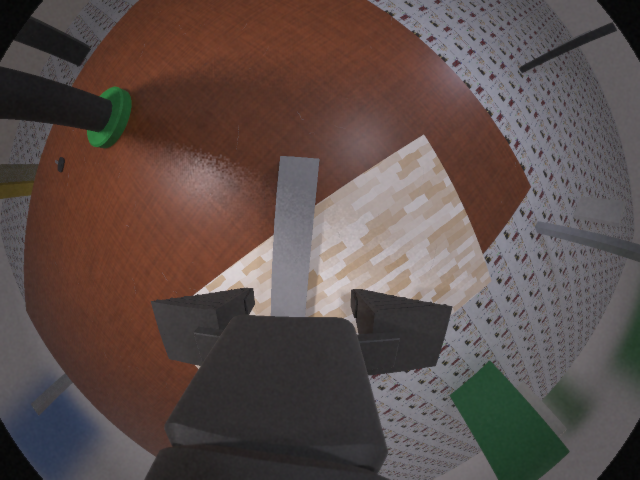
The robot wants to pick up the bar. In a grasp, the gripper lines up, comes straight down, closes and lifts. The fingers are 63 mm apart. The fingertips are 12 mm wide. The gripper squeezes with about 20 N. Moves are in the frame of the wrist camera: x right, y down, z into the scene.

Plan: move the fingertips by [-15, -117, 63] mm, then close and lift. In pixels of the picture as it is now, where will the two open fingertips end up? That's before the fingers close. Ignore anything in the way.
[259, 157] and [324, 156]

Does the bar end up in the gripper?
Yes.
